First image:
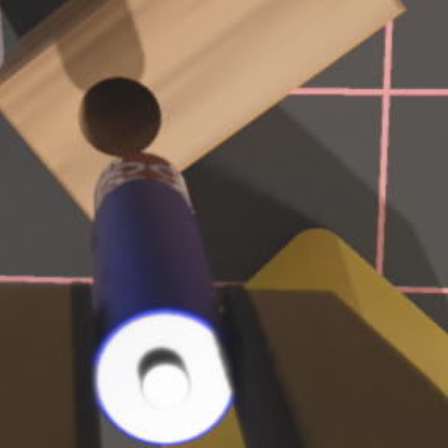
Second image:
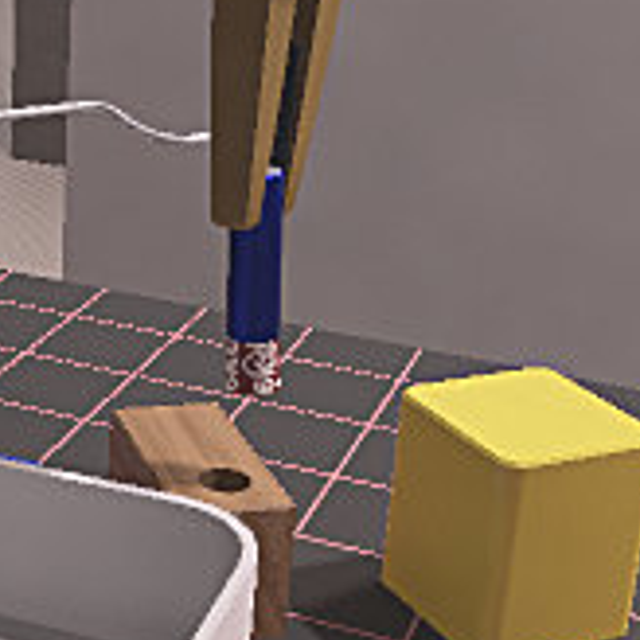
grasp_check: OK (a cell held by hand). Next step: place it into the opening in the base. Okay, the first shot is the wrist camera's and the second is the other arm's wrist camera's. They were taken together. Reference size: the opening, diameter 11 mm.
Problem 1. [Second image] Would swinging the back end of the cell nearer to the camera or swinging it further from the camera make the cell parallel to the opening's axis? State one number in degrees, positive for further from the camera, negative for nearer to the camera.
-6

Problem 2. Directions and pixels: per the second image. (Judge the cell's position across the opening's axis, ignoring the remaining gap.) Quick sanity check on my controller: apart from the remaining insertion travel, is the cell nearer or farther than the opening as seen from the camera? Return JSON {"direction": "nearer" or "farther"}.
{"direction": "farther"}

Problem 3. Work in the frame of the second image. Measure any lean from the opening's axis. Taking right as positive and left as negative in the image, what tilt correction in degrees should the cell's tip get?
-3°

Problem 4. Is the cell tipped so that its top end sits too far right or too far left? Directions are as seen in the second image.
left
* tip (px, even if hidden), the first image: (140, 196)
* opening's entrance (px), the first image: (119, 117)
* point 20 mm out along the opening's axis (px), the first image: (108, 171)
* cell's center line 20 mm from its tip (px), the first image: (148, 259)
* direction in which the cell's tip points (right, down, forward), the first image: [0.03, -0.12, 0.99]
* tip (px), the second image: (251, 388)
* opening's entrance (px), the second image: (224, 480)
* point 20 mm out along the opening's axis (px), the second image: (231, 389)
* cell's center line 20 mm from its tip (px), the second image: (254, 291)
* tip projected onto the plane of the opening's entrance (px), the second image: (244, 476)
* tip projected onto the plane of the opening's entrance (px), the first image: (146, 140)

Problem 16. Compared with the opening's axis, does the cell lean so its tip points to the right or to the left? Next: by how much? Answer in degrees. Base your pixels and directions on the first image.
left, 4°
